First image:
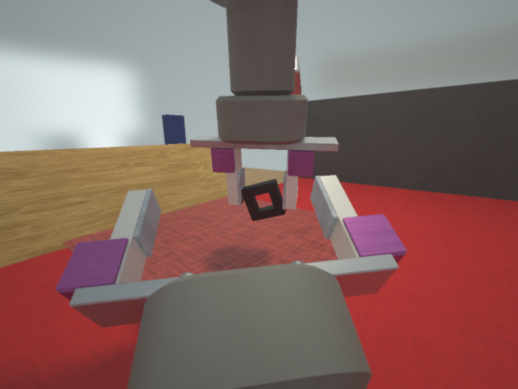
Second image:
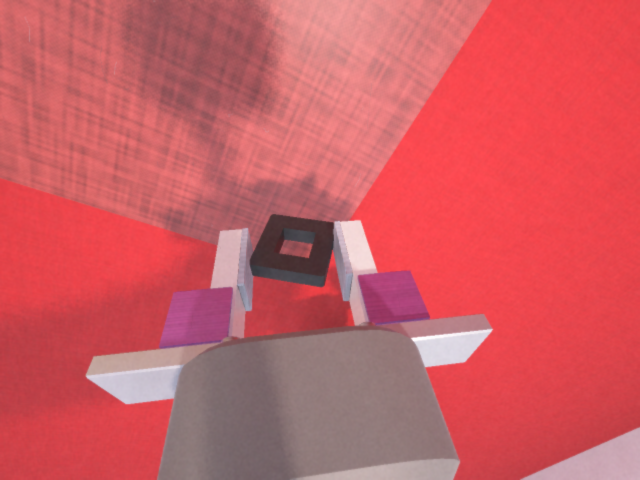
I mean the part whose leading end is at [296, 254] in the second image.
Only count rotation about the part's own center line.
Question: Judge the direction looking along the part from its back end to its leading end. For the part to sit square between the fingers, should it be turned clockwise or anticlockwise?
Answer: anticlockwise
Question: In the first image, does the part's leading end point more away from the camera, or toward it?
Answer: toward
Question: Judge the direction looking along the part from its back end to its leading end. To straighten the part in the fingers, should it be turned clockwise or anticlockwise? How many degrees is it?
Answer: anticlockwise, 18°
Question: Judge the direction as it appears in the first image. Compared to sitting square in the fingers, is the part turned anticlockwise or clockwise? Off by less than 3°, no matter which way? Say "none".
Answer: anticlockwise
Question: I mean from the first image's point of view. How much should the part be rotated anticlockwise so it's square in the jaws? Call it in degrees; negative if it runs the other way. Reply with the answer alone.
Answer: -18
